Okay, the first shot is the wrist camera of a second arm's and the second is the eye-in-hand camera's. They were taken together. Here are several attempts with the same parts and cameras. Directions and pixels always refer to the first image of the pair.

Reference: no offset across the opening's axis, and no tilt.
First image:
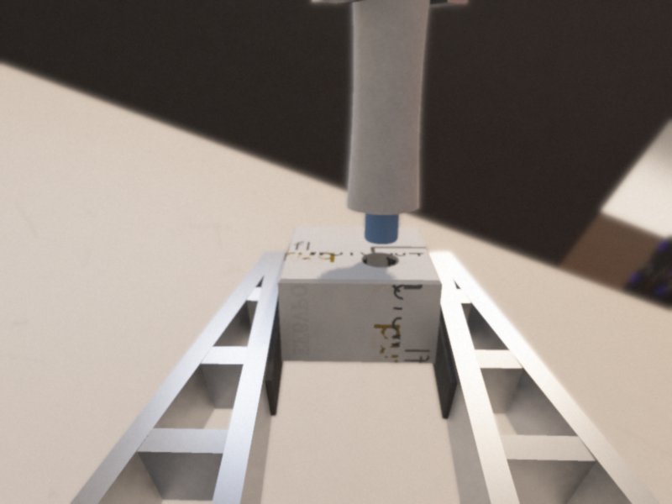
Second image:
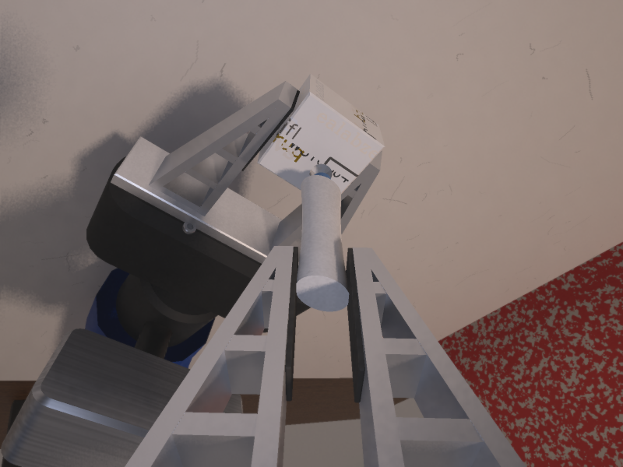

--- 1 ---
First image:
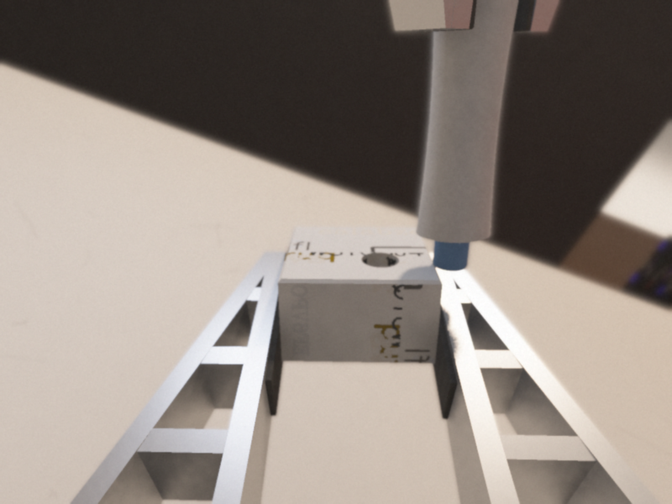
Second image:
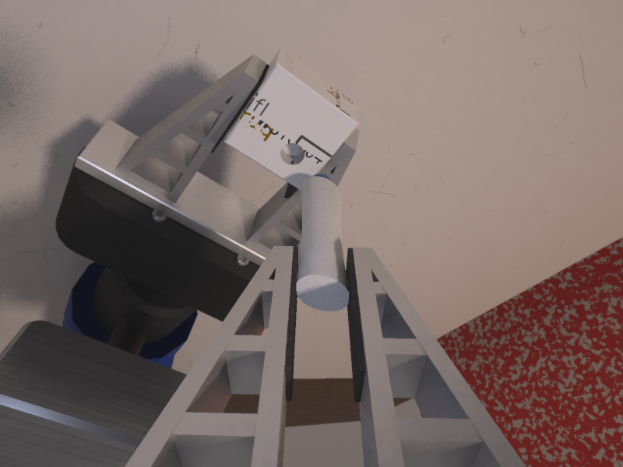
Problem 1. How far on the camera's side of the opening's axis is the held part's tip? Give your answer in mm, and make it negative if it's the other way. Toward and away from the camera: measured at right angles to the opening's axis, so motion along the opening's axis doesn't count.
0.4

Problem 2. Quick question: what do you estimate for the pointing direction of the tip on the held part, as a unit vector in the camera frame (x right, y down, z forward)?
[0.01, 0.92, 0.38]

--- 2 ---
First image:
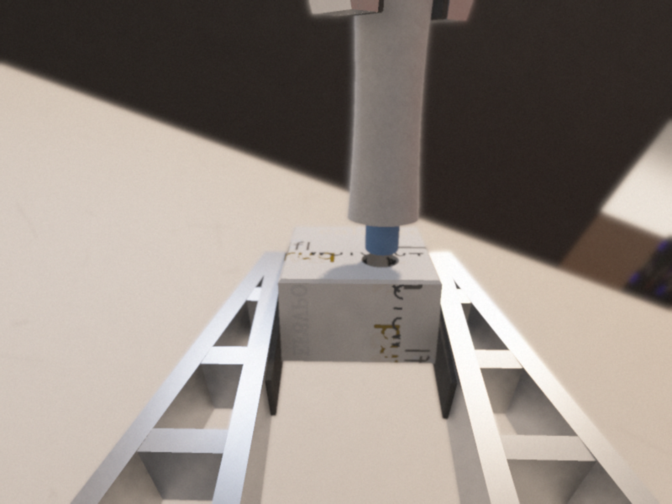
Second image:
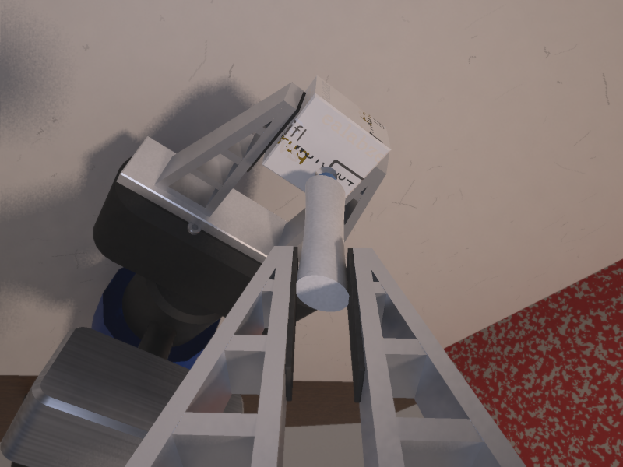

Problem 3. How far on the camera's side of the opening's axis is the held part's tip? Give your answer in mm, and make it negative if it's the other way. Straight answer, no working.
0.2

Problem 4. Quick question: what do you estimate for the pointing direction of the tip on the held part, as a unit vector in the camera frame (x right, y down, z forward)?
[0.00, 0.92, 0.39]

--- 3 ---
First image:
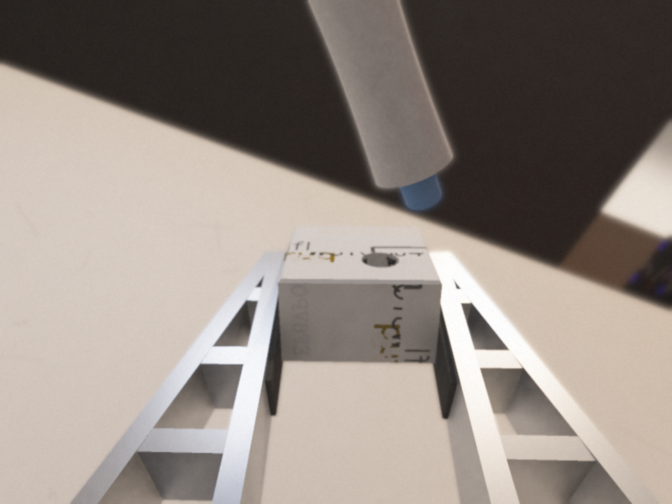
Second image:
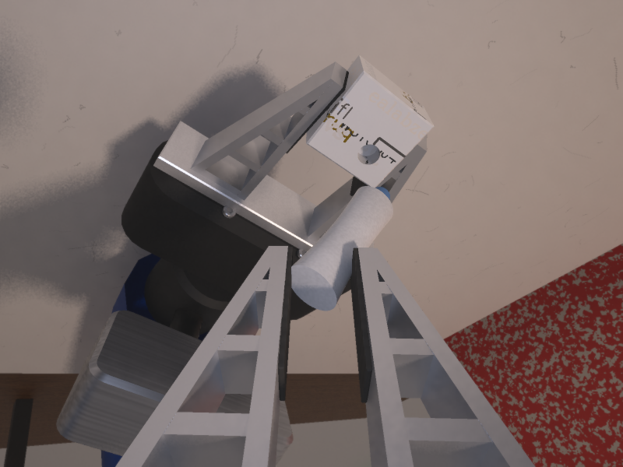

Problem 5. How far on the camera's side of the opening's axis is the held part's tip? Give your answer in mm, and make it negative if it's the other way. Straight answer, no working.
3.1

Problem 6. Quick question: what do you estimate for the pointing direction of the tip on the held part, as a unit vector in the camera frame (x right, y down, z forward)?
[0.39, 0.76, 0.51]

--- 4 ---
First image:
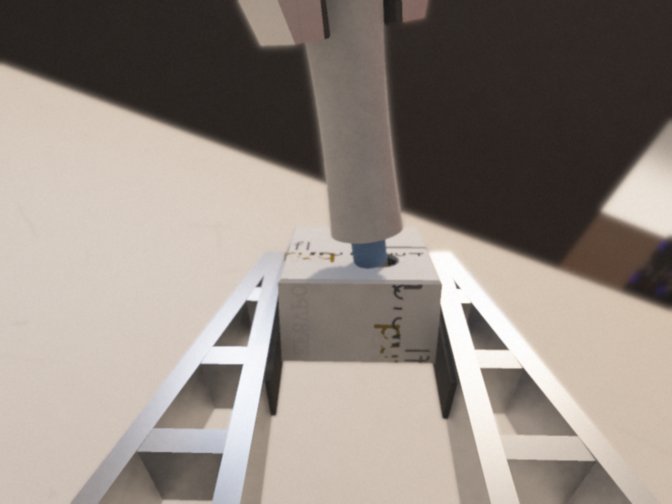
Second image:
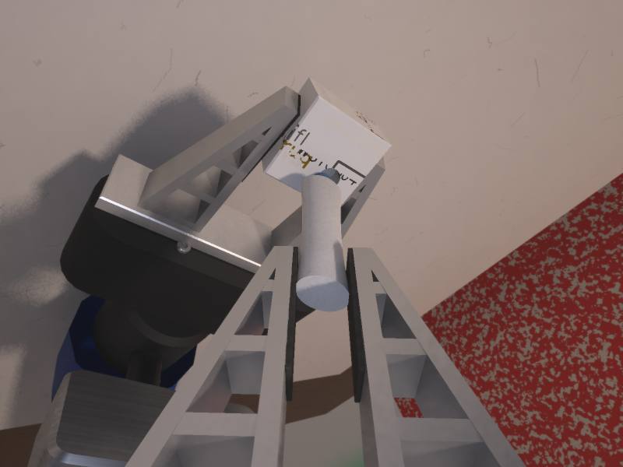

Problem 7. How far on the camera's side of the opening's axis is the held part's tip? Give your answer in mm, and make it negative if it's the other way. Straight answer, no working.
1.8

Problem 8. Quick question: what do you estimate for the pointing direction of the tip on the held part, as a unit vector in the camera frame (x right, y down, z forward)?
[0.14, 0.87, 0.47]
